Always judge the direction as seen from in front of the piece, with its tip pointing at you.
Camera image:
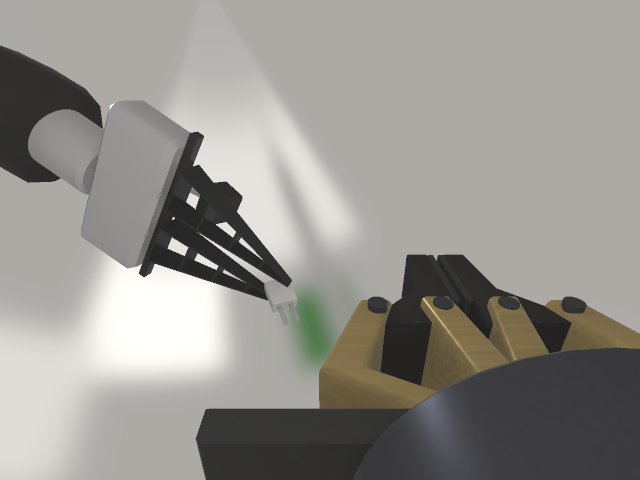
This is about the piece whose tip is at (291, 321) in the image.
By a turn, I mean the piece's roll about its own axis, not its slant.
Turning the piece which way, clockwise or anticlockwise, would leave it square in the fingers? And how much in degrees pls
26° clockwise
